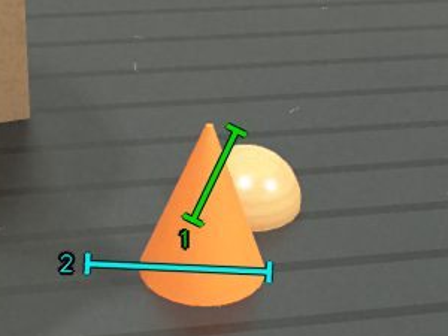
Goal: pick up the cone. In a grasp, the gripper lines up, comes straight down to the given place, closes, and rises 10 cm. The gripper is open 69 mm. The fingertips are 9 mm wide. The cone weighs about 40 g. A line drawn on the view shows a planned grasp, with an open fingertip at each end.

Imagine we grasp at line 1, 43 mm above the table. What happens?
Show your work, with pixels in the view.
Open fingertips: [192, 220] and [236, 130]
Way in: clear.
The fingers overlap it by 22 mm from their tips.
Width at the pads: 17 mm
Once gripped, the pads press on it about 20° from head-on.
Weight: about 40 g
Center of mass: [203, 232], 3 mm horizontally from the middle of where it's gripped
The pads can hold that.
Answer: It's held firmly, and lifts cleanly.
